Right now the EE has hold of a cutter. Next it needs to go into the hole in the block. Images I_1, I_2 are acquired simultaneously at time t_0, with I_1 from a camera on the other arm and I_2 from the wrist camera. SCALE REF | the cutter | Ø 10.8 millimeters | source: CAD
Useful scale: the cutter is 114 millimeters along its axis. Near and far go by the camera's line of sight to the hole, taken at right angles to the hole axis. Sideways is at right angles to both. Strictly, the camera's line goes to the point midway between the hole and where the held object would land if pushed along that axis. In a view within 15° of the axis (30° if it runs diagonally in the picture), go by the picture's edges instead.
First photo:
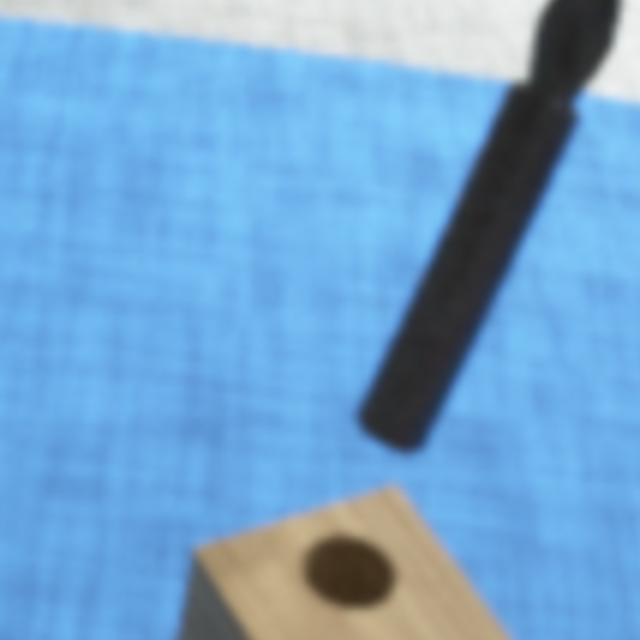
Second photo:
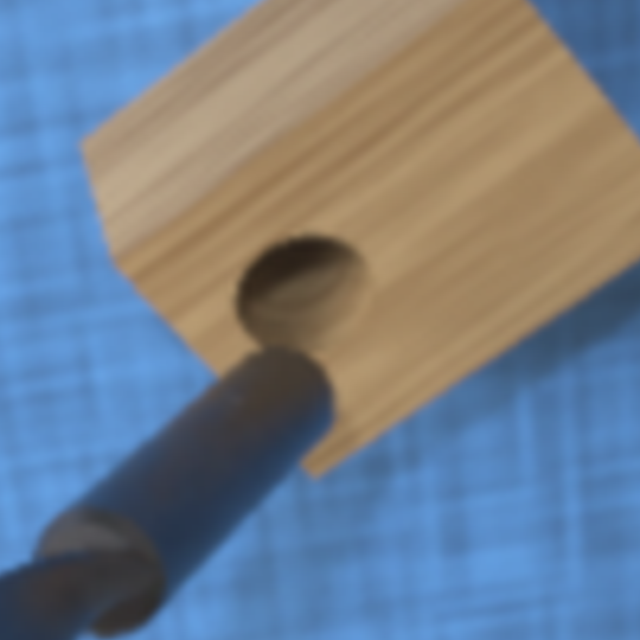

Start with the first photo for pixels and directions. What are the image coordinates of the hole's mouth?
(349, 571)
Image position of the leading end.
(385, 439)
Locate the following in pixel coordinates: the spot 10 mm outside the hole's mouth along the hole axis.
(362, 523)
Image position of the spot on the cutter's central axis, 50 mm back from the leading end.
(543, 103)
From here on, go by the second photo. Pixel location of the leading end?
(283, 397)
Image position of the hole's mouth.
(304, 295)
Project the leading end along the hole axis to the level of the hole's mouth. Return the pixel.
(245, 295)
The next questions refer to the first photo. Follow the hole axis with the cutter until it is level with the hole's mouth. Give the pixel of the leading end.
(357, 542)
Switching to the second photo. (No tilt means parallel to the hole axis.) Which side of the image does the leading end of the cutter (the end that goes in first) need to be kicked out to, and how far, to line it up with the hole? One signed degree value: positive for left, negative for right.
20°
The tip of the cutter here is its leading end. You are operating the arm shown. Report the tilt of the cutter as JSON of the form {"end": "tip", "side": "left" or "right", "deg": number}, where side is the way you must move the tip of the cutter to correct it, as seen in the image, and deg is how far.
{"end": "tip", "side": "left", "deg": 20}
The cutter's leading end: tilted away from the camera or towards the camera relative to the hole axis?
Away
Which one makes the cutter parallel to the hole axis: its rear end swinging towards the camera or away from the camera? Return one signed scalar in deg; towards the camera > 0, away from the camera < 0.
-23
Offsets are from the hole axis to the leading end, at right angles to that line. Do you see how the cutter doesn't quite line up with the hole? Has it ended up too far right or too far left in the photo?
It's ended up too far left.
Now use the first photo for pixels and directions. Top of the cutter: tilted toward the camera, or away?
Away
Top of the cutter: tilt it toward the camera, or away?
Toward
